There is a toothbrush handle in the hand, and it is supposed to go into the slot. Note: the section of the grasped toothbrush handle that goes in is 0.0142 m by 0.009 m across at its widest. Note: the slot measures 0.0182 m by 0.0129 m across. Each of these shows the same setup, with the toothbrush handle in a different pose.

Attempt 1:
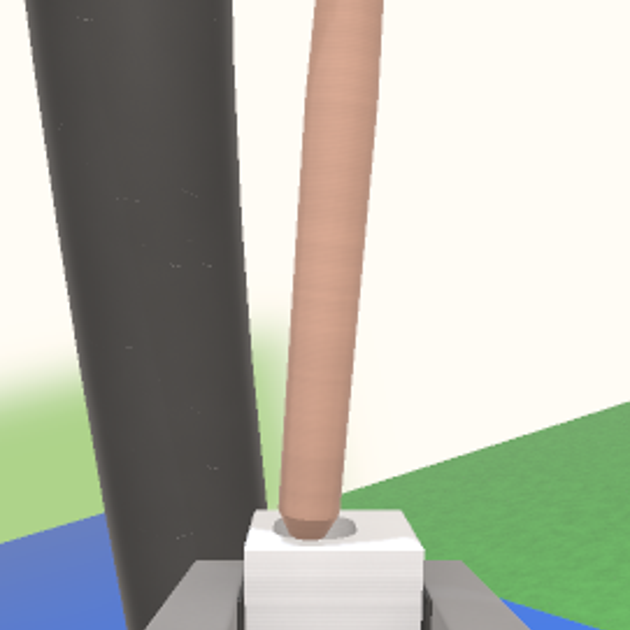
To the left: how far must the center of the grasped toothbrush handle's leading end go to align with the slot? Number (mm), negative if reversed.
-1
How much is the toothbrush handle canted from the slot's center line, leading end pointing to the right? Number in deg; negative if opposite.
-4
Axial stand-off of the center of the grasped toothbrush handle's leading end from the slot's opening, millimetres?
1 mm

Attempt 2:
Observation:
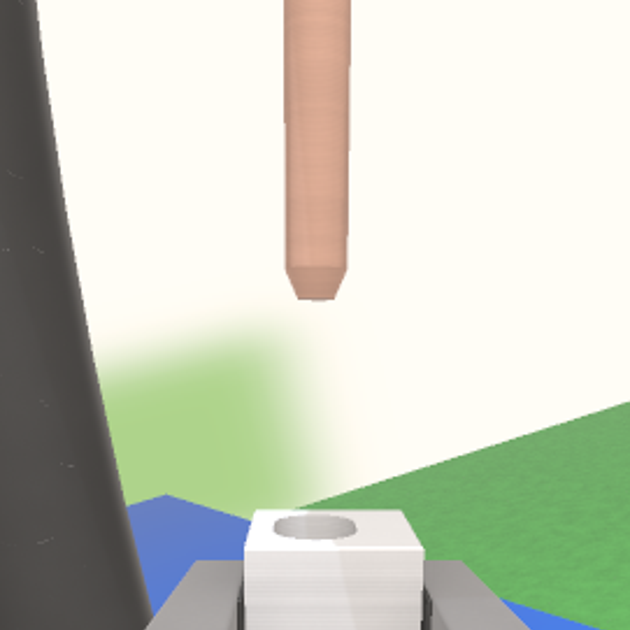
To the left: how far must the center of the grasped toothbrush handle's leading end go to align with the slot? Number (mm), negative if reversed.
0
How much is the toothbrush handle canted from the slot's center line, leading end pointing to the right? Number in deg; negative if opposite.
0
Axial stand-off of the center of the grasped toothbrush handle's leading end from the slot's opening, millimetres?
34 mm

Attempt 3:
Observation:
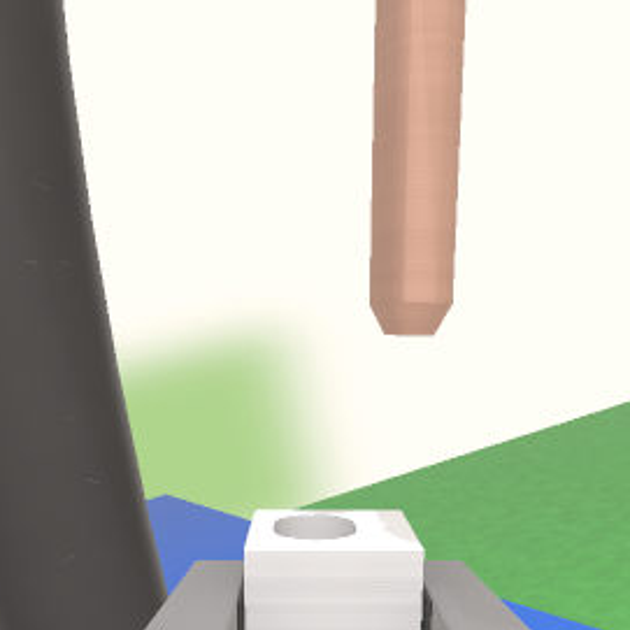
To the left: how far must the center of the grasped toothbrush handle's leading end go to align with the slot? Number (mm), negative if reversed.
13
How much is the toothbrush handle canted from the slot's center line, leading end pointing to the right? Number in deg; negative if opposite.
0
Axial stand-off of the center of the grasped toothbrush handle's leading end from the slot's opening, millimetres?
29 mm

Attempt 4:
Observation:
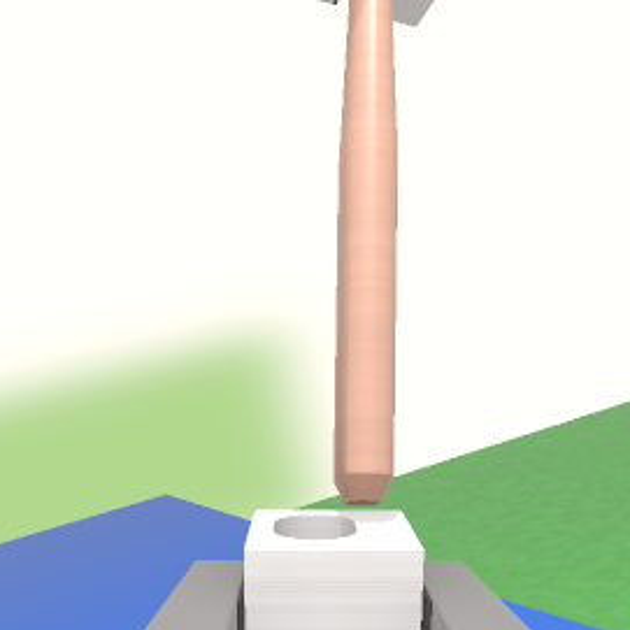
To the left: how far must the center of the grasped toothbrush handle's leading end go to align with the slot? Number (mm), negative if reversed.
8
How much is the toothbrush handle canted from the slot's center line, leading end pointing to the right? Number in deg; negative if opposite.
0
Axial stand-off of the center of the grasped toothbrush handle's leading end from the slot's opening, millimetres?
2 mm

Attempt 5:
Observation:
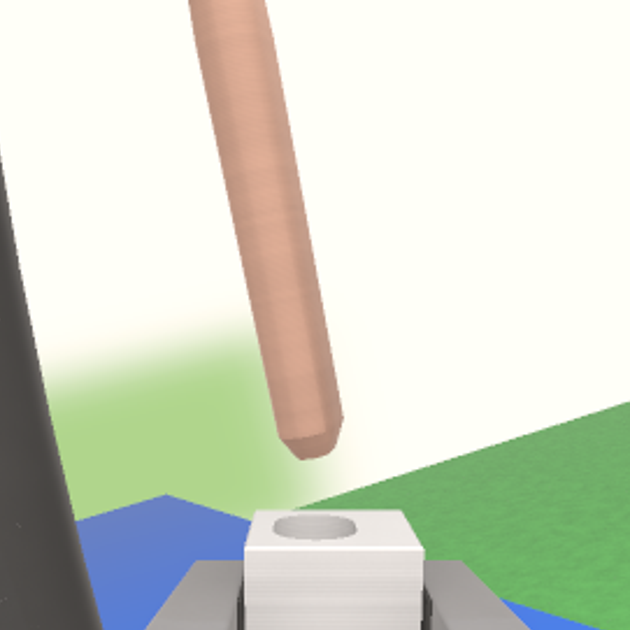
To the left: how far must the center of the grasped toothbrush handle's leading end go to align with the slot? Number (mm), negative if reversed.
0
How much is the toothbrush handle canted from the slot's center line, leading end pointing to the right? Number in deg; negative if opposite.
11
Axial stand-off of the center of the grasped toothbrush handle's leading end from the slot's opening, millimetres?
11 mm

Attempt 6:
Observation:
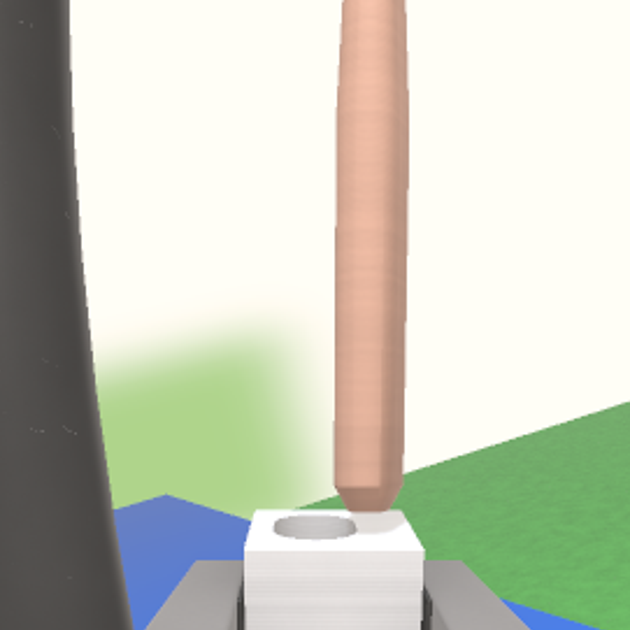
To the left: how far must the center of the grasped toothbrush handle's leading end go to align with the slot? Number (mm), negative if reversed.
8
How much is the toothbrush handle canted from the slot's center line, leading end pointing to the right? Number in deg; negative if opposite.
0
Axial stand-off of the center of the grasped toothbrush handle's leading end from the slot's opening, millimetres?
3 mm

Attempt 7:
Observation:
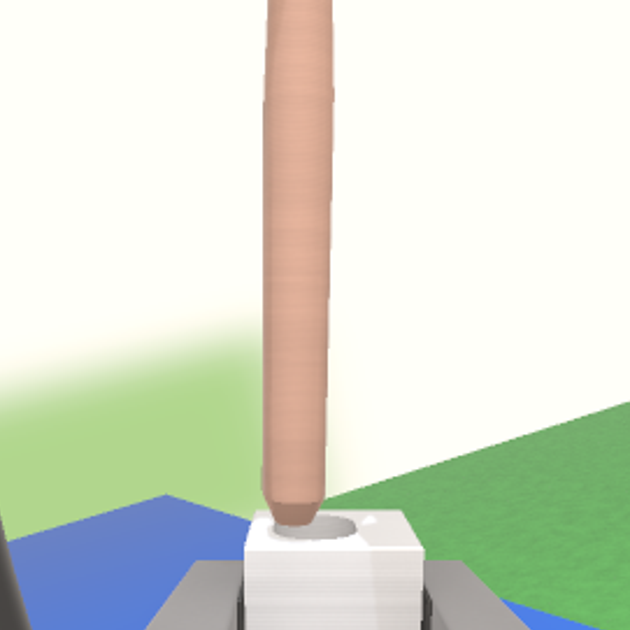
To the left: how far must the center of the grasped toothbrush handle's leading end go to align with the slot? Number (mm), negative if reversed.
-3
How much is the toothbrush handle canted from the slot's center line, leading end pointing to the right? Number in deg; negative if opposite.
-1
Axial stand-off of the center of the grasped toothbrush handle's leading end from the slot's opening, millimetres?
2 mm

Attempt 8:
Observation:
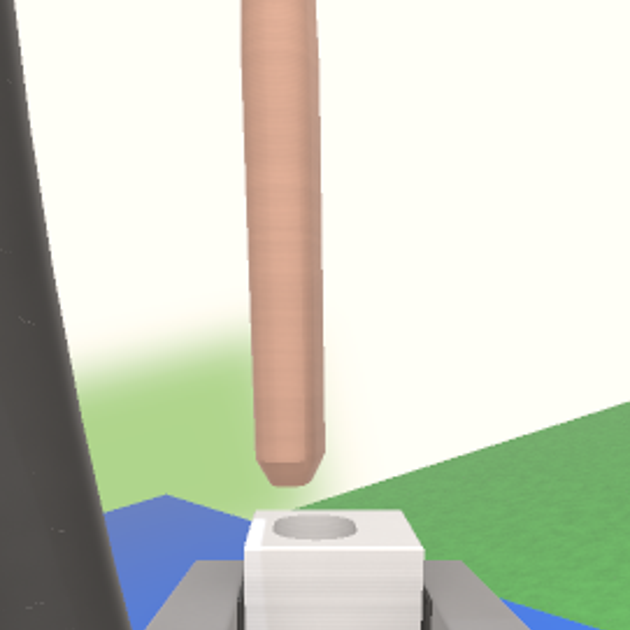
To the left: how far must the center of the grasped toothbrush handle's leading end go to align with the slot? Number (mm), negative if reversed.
-4
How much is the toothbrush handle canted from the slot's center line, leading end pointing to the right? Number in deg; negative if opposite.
1
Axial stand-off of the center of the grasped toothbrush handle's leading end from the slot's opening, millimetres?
8 mm
